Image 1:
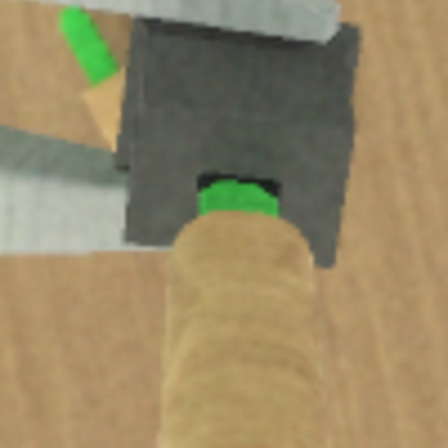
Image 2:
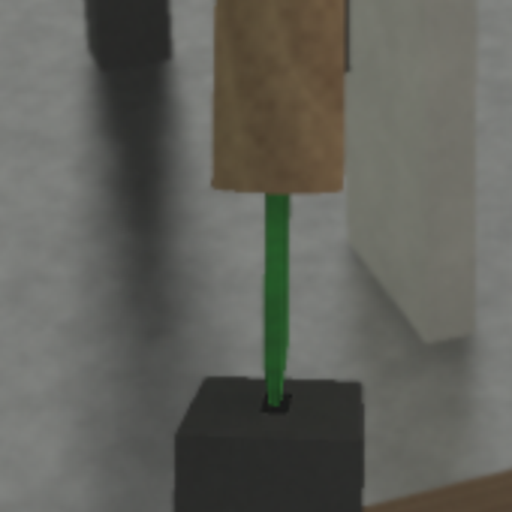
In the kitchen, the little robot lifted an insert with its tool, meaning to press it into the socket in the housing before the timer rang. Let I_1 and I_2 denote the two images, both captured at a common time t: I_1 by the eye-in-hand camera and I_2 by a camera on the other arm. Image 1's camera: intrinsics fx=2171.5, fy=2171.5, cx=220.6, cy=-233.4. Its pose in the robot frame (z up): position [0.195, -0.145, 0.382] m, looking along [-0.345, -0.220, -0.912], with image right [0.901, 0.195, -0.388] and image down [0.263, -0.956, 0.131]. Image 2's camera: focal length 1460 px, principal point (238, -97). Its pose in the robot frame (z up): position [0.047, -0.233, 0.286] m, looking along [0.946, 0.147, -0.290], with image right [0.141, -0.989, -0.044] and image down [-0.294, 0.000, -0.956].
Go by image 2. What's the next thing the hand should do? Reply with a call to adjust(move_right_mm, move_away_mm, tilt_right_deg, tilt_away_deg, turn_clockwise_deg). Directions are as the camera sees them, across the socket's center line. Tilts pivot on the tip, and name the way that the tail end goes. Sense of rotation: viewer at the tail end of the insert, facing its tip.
adjust(0.1, 0.1, 0, 0, 0)
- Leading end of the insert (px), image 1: (238, 187)
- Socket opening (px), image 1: (239, 187)
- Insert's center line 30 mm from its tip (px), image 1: (242, 359)
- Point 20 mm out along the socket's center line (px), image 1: (241, 295)
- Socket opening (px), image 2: (276, 402)
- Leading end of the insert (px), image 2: (275, 400)
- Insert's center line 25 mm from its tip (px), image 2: (279, 71)
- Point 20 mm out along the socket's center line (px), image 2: (279, 137)
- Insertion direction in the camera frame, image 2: [-0.02, 0.99, -0.11]
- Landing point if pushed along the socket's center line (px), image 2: (275, 402)
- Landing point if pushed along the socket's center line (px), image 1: (238, 186)
